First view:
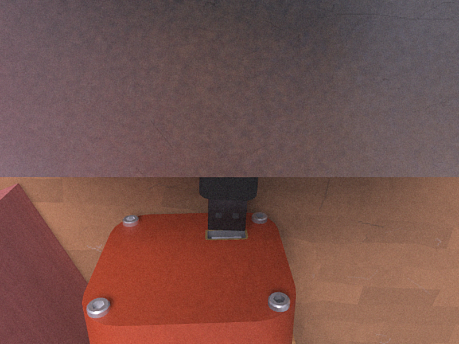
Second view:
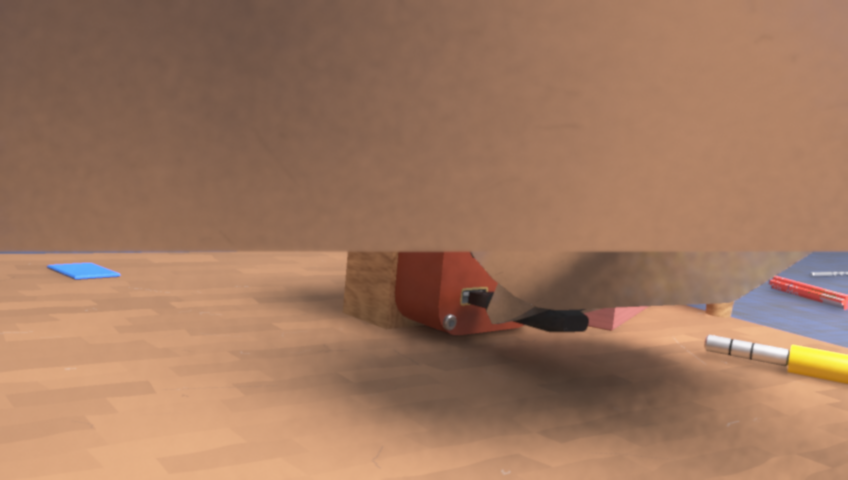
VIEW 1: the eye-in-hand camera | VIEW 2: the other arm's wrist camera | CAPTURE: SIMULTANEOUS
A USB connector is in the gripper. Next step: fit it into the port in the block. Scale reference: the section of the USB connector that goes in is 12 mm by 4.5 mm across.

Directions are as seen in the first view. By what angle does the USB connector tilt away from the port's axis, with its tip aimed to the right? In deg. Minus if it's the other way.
-2
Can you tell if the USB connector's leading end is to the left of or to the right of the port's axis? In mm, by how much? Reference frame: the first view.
0 mm
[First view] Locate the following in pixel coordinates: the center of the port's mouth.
[226, 234]
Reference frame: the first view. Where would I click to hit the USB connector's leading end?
[226, 226]
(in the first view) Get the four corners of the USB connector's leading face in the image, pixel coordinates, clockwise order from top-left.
[208, 222], [244, 223], [245, 231], [207, 230]
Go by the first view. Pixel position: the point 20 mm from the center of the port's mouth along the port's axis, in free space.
[226, 178]
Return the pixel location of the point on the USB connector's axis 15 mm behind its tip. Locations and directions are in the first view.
[228, 185]
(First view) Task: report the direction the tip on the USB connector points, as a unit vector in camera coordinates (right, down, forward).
[-0.04, 0.91, 0.42]
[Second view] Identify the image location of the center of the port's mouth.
[474, 295]
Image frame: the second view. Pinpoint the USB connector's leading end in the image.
[479, 297]
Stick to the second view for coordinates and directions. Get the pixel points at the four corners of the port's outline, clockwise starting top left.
[462, 290], [486, 288], [485, 301], [461, 303]
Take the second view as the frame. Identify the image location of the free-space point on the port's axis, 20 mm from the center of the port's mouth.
[514, 307]
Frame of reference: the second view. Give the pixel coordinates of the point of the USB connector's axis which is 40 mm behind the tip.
[562, 320]
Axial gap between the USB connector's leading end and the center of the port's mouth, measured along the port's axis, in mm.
3 mm
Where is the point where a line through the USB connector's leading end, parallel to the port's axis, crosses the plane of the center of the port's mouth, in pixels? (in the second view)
[474, 295]
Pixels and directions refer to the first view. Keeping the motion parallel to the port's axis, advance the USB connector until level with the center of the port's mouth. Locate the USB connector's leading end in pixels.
[226, 234]
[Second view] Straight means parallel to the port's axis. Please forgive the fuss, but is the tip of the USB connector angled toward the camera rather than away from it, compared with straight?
No
